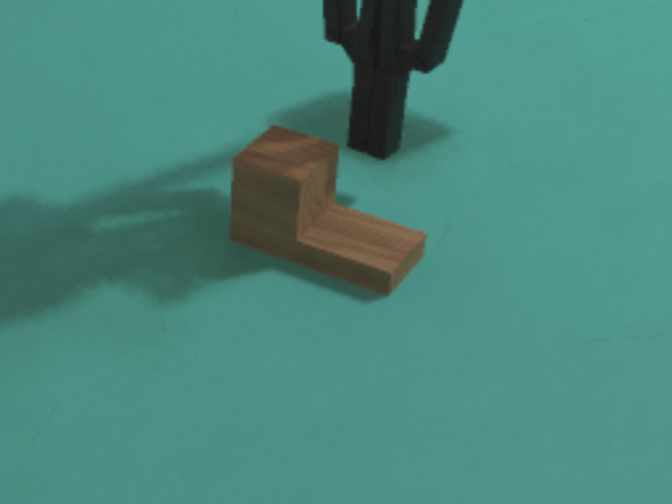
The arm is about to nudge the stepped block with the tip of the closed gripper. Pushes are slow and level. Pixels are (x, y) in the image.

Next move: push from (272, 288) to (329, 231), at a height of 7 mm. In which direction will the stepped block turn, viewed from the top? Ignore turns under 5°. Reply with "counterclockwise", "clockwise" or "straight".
counterclockwise
